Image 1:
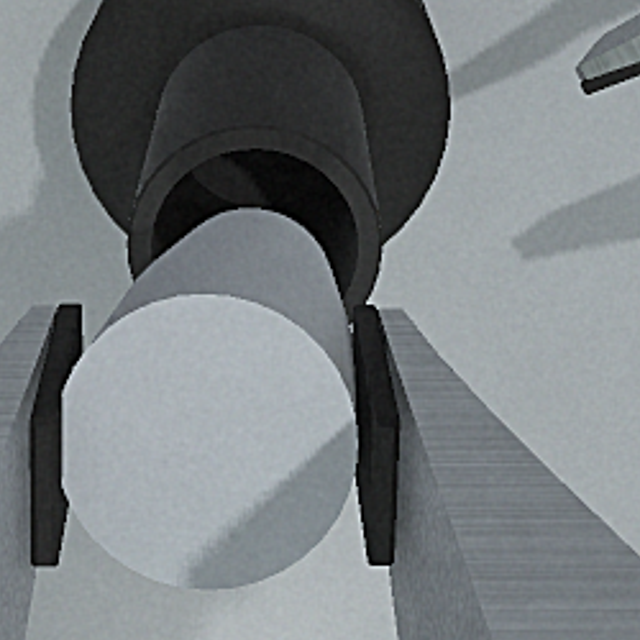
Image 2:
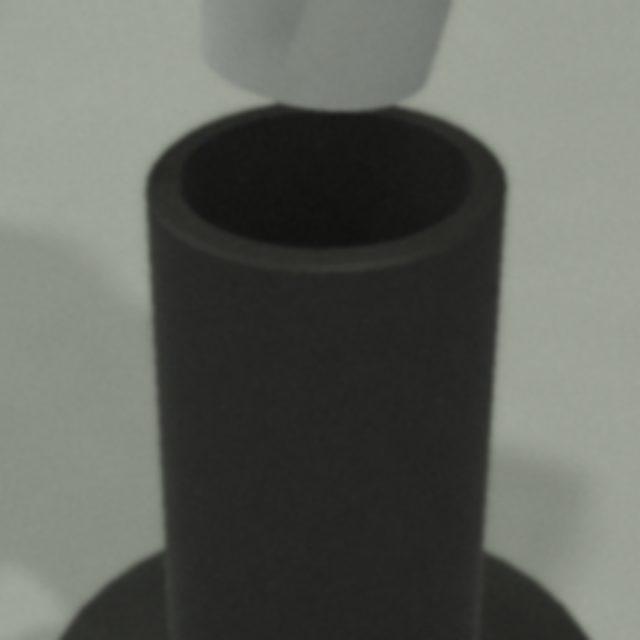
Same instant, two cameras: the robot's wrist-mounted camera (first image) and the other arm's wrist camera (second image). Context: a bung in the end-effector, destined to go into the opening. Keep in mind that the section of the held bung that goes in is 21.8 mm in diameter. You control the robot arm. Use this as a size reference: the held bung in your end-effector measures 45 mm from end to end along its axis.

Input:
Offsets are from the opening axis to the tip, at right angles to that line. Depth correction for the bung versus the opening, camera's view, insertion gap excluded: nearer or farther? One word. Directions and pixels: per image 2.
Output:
nearer
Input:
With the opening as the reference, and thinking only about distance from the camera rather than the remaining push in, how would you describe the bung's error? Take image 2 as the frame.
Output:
Further from the camera than the target
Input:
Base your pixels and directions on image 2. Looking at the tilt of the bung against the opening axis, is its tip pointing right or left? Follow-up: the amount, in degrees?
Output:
Left, 8 deg
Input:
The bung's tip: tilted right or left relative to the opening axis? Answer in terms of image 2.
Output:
Left
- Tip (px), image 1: [250, 290]
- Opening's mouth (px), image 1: [254, 248]
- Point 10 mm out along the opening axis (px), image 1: [253, 283]
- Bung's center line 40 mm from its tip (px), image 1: [211, 422]
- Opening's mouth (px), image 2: [324, 176]
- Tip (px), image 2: [314, 57]
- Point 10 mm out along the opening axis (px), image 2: [325, 52]
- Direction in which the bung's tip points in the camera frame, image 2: [-0.09, 0.78, 0.62]
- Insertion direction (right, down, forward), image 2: [0.05, 0.79, 0.62]
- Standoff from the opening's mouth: 9.3 mm
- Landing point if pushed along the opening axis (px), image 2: [314, 172]
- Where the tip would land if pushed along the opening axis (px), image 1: [252, 256]
